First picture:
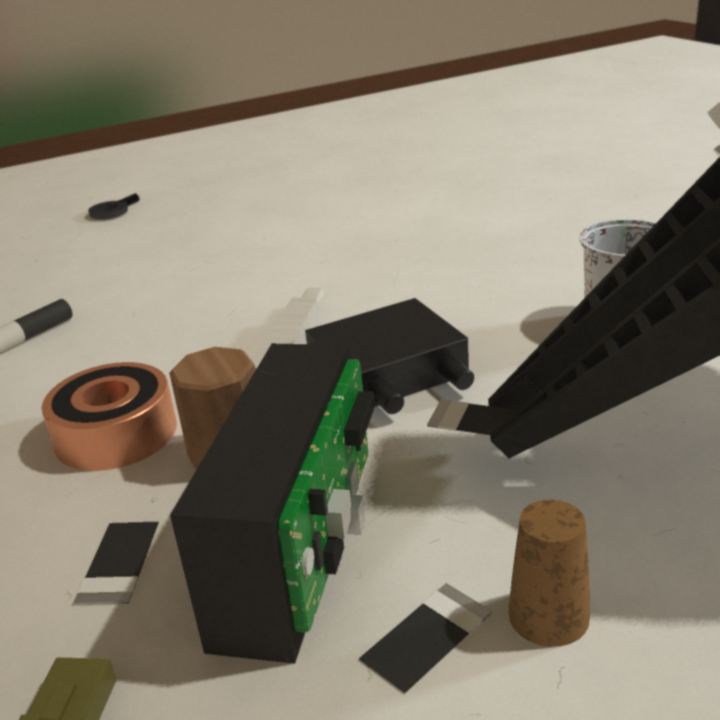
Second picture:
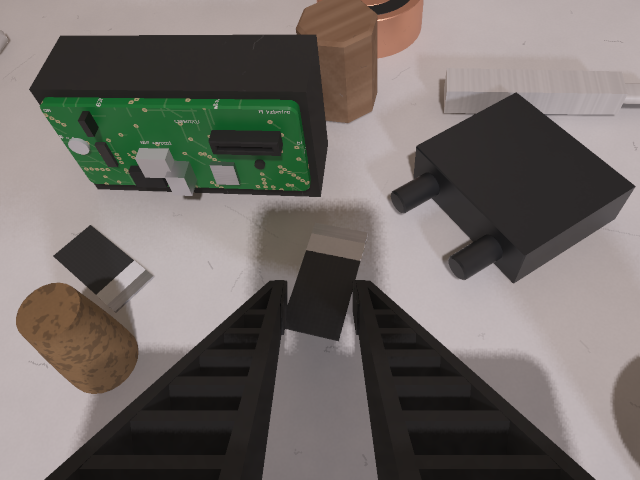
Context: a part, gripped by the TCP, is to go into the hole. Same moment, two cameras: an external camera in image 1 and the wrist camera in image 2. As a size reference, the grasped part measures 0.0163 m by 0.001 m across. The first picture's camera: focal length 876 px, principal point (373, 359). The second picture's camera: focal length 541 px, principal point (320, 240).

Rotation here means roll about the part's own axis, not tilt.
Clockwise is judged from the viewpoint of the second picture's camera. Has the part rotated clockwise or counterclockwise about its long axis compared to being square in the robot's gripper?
Counterclockwise
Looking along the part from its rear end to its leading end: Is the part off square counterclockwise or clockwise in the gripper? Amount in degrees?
Counterclockwise, 4 deg
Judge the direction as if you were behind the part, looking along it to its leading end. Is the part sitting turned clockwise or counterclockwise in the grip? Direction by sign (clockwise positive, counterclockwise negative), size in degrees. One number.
-4
